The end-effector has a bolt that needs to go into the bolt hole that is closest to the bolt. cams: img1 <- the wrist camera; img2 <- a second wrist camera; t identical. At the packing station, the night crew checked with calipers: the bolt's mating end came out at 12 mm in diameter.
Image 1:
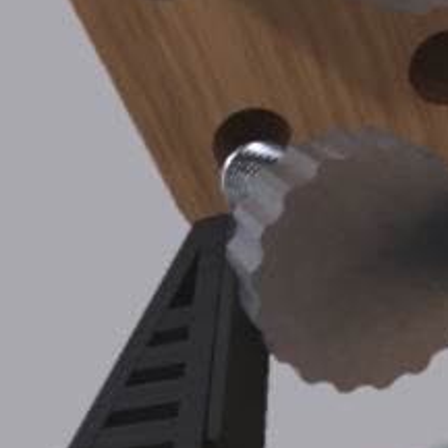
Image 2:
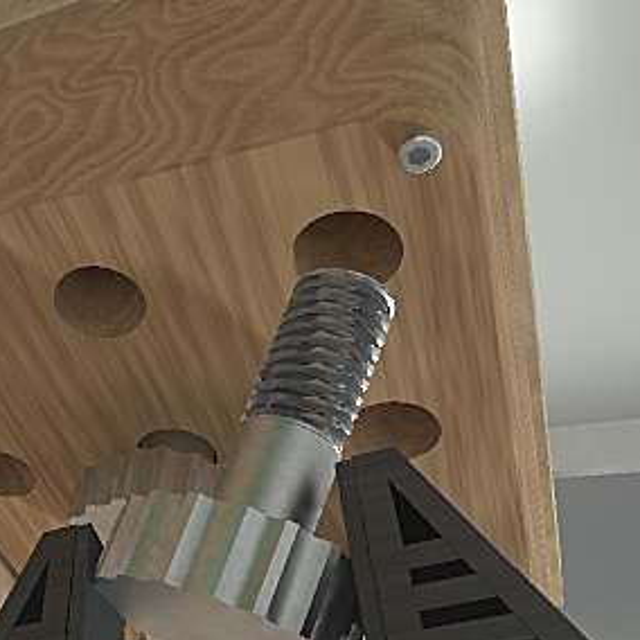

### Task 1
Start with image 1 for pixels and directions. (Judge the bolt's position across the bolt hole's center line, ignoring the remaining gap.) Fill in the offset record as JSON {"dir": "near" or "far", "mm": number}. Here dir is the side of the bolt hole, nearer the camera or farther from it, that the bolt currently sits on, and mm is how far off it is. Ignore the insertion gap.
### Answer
{"dir": "far", "mm": 1}

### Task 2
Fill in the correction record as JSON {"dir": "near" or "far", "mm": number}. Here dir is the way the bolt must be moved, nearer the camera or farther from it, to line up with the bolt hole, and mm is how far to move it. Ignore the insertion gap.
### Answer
{"dir": "near", "mm": 1}

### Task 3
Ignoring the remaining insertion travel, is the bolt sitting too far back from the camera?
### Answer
Yes.

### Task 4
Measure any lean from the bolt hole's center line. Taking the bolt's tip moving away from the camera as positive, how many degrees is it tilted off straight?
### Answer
13.0°

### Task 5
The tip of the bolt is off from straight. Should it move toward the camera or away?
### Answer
toward

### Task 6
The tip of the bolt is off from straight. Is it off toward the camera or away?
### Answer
away

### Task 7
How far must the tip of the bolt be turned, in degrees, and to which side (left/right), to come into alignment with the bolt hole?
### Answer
14.1 degrees, right

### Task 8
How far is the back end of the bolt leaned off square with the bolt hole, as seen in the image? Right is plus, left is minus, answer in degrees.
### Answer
14.1°
